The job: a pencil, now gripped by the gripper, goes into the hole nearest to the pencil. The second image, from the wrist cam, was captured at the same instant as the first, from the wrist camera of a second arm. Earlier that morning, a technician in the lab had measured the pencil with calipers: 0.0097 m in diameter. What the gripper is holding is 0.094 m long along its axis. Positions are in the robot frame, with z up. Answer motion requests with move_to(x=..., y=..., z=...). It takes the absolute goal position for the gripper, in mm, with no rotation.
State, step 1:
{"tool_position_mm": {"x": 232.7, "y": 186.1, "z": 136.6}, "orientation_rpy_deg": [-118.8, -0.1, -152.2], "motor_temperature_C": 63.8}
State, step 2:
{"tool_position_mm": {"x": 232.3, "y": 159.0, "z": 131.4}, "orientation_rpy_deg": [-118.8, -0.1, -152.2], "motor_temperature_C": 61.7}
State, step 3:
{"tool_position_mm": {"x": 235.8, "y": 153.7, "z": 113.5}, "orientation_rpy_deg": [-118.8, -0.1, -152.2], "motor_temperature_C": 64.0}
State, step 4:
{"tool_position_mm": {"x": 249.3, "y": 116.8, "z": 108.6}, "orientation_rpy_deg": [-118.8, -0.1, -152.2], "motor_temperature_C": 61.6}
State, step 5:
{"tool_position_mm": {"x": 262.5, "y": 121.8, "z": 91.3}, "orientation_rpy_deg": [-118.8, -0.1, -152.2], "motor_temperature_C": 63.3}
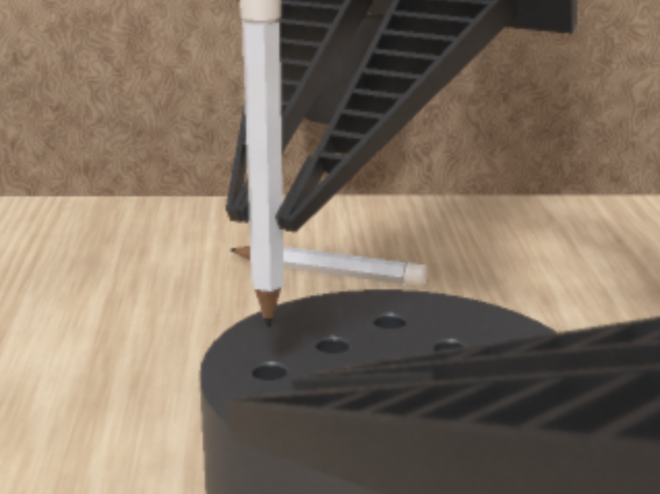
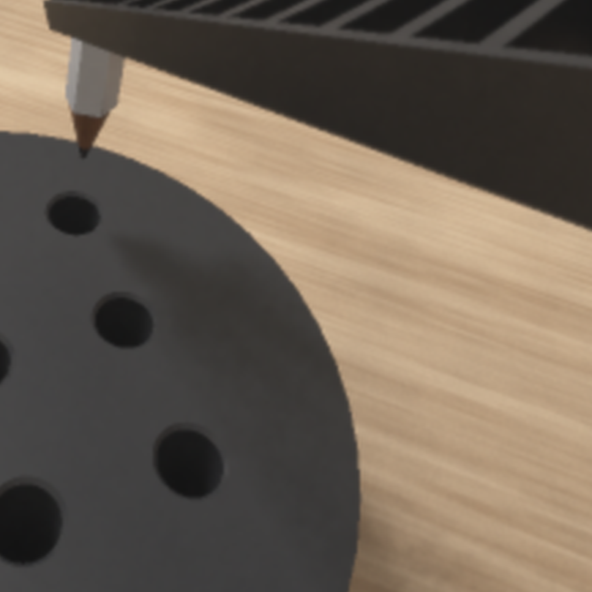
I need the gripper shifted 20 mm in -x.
move_to(x=242.5, y=121.8, z=91.3)
